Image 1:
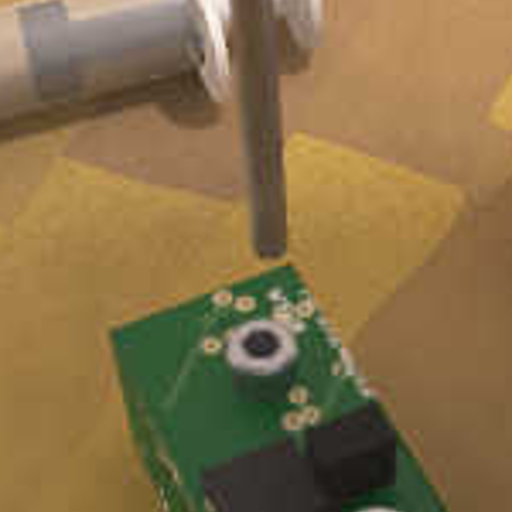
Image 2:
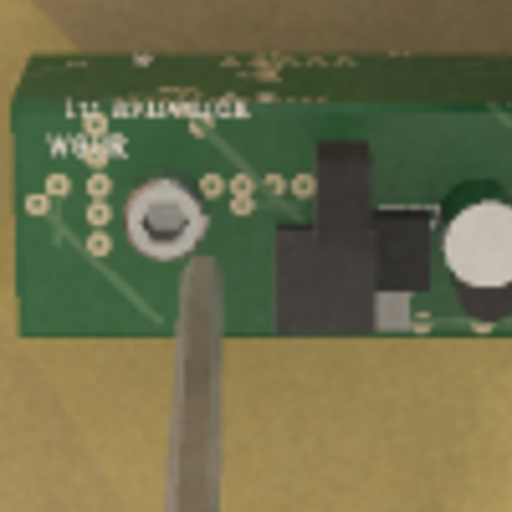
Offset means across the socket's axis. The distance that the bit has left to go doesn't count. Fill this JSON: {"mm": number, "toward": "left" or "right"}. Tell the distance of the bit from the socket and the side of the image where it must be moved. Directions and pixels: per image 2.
{"mm": 3.2, "toward": "left"}
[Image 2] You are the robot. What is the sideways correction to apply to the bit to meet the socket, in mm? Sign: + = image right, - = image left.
-3.2 mm
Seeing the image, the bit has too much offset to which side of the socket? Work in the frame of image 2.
The right
